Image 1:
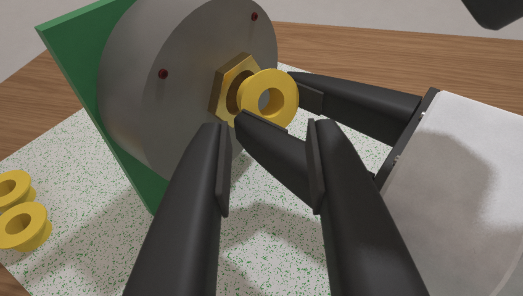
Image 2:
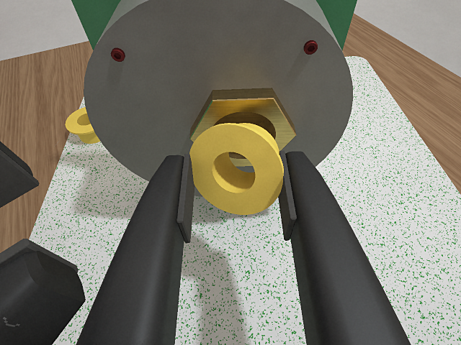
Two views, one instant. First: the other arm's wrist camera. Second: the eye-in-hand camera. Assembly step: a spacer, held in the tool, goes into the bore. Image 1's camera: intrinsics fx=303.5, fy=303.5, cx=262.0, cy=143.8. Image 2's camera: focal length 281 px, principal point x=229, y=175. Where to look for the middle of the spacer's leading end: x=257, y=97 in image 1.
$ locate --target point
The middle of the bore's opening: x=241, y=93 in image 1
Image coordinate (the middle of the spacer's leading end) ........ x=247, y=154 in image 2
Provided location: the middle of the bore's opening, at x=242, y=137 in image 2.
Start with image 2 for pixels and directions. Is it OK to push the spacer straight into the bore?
Not yet. Swing the spacer's tail end 19° right and 26° to the far side, pivoting on its leading end. Shift the spacer 1.7 mm left and 0.8 mm to the far side. Then slide it straight in.
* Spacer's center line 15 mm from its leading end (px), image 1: x=268, y=101
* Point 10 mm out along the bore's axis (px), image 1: x=253, y=98
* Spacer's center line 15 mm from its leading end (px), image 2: x=236, y=168
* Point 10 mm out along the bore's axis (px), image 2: x=243, y=152
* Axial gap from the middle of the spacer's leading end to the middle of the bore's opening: 12.0 mm
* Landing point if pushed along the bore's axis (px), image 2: x=246, y=136
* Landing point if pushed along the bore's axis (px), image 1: x=243, y=91
